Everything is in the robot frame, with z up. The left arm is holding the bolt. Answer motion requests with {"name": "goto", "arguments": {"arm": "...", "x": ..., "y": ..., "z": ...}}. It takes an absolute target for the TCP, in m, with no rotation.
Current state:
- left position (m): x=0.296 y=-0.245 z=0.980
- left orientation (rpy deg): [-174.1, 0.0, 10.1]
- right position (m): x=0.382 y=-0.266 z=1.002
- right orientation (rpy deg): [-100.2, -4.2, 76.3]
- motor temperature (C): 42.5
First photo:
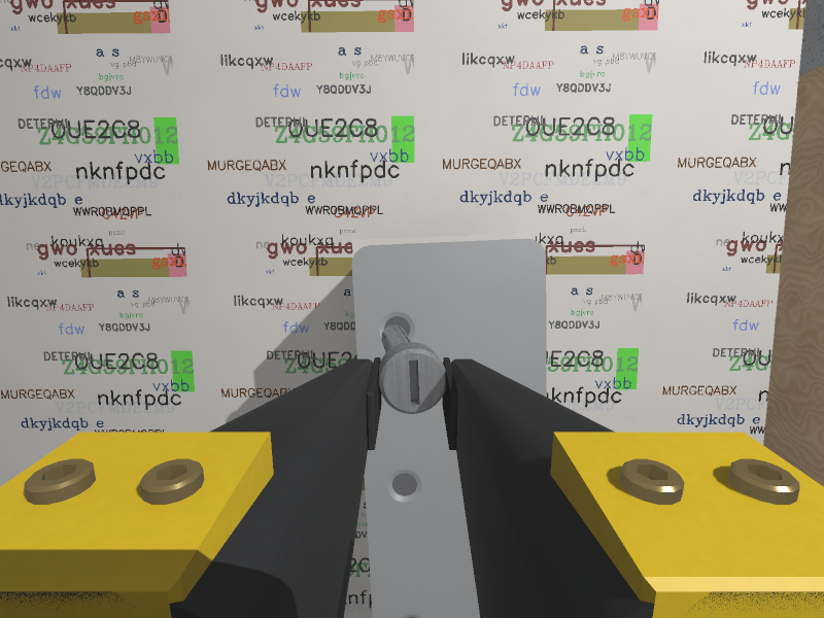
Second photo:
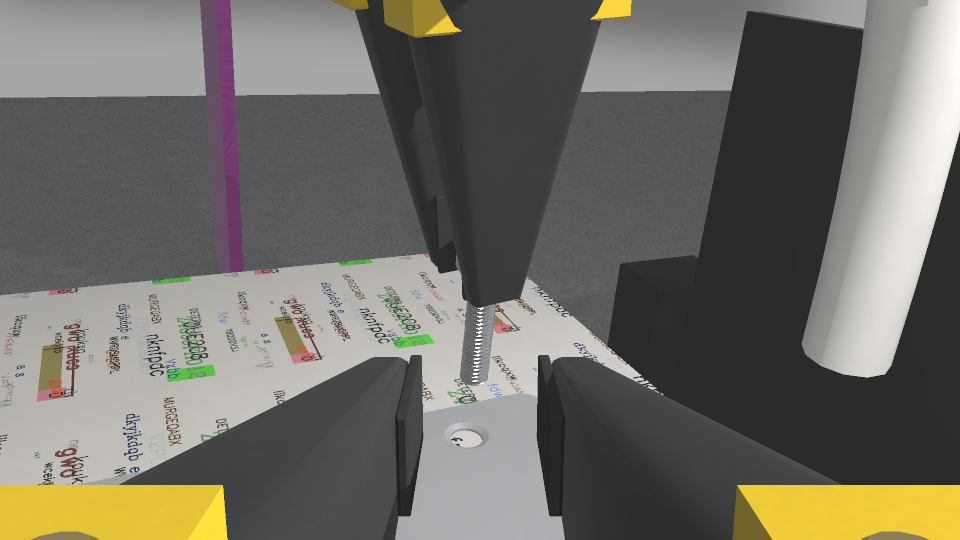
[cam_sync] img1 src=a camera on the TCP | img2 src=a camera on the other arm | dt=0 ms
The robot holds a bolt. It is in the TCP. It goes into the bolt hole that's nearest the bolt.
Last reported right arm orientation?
[-100.2, -4.2, 76.3]
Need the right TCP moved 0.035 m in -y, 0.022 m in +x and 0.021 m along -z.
{"name": "goto", "arguments": {"arm": "right", "x": 0.404, "y": -0.301, "z": 0.981}}
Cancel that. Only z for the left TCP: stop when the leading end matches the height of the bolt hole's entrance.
{"name": "goto", "arguments": {"arm": "left", "x": 0.296, "y": -0.245, "z": 0.961}}
